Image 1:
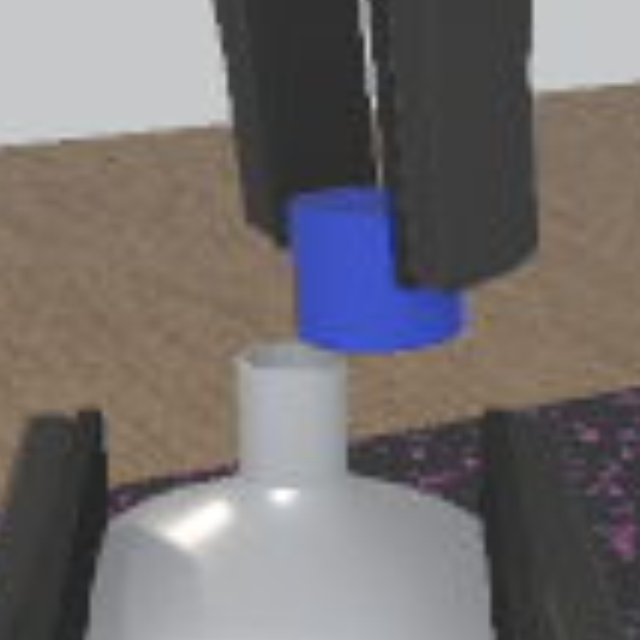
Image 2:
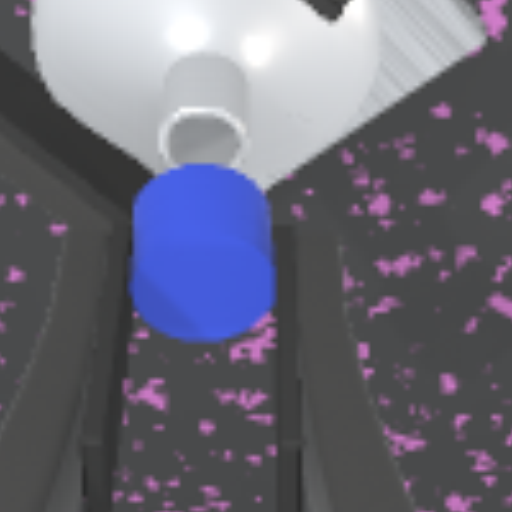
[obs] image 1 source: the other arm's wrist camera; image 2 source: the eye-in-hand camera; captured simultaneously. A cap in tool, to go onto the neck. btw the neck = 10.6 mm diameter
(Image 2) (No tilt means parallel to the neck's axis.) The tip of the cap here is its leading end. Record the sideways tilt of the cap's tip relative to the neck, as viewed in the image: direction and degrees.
Left, 3.3°
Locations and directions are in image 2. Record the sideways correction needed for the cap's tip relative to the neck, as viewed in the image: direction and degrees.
Right, 3.3°
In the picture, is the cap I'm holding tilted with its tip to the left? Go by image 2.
Yes
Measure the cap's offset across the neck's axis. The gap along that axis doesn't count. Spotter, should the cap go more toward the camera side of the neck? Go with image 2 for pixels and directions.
Yes
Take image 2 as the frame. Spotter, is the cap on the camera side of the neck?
No
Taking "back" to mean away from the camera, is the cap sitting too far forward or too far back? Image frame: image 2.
too far back
